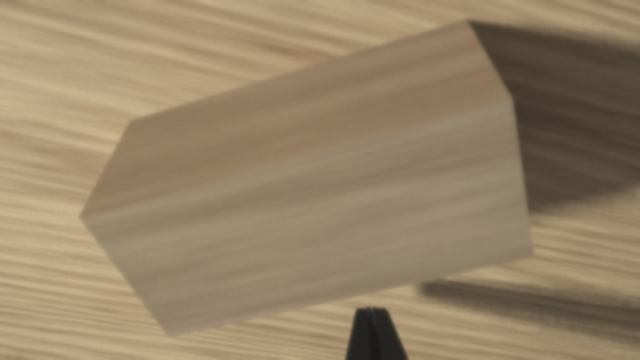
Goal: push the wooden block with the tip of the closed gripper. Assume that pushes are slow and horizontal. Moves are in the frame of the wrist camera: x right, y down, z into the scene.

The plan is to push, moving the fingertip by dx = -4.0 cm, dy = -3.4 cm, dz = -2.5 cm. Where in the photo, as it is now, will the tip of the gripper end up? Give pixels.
[154, 152]

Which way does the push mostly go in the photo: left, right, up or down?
left

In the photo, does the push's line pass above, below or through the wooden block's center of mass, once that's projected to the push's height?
Below it

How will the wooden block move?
It slides, and turns clockwise by about 45° (seen from above).
